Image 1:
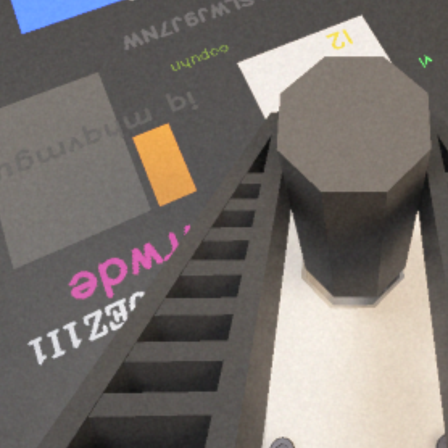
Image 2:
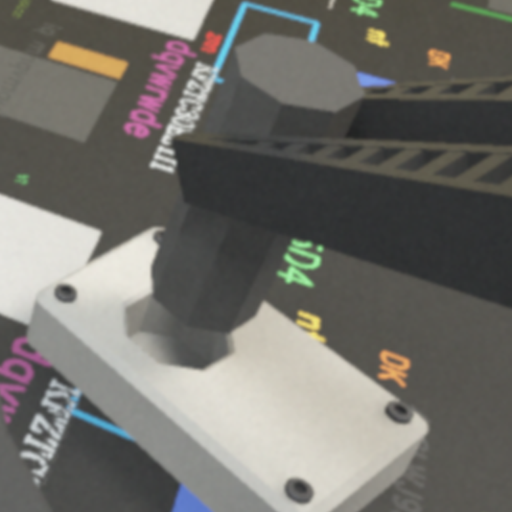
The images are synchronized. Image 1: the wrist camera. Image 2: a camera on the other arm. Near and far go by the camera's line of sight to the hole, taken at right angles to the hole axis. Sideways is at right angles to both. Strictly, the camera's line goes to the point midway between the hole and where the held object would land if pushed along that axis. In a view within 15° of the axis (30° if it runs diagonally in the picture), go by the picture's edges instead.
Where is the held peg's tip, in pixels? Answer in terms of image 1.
[355, 247]
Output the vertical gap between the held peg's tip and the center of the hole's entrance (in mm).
13.1
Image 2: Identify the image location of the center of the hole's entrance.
[177, 326]
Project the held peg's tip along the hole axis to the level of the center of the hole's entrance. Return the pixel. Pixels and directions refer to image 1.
[355, 267]
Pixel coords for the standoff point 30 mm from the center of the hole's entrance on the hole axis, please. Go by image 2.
[210, 229]
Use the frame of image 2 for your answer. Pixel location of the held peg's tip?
[201, 291]
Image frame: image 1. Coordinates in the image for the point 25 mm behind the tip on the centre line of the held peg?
[355, 208]
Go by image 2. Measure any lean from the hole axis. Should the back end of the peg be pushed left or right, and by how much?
Left, 3°
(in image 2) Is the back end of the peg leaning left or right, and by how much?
Right, 3°
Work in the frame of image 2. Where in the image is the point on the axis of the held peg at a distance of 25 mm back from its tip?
[237, 211]
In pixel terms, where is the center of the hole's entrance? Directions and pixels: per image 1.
[352, 257]
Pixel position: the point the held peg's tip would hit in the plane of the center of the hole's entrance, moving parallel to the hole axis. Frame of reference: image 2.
[187, 332]
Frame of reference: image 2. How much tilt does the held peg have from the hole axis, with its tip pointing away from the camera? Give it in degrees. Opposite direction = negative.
2
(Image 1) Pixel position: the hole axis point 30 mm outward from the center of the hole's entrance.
[352, 206]
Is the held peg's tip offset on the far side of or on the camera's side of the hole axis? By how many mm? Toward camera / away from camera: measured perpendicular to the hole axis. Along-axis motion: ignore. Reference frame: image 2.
0.5 mm to the camera's side
